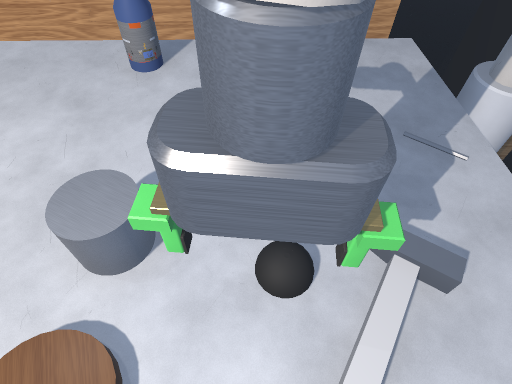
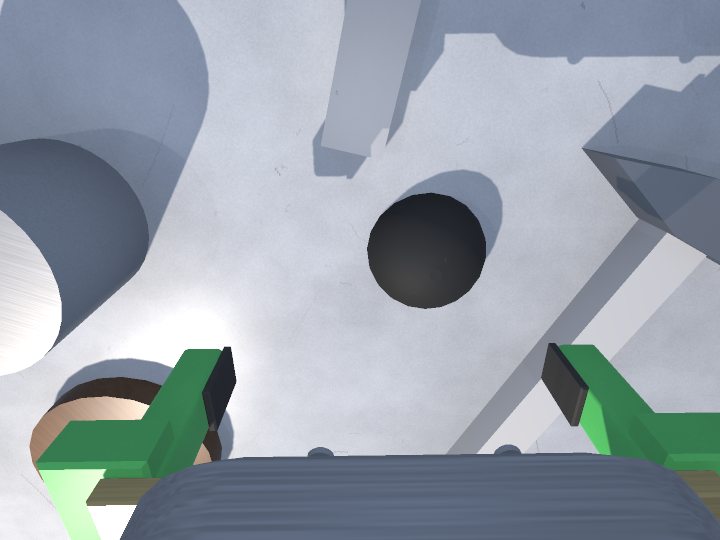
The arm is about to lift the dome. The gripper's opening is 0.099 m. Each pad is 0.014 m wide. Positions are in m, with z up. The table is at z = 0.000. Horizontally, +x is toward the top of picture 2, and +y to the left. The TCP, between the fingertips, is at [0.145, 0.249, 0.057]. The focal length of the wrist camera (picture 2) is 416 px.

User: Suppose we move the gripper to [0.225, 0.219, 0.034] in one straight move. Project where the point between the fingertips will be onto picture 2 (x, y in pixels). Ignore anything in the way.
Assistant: [495, 90]

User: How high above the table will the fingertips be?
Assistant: 0.034 m

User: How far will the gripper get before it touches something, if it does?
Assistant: All the way

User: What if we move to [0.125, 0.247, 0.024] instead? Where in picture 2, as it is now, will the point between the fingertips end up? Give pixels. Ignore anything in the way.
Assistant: [387, 352]

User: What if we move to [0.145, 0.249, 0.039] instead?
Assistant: [385, 331]

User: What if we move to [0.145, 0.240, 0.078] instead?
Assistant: [427, 409]
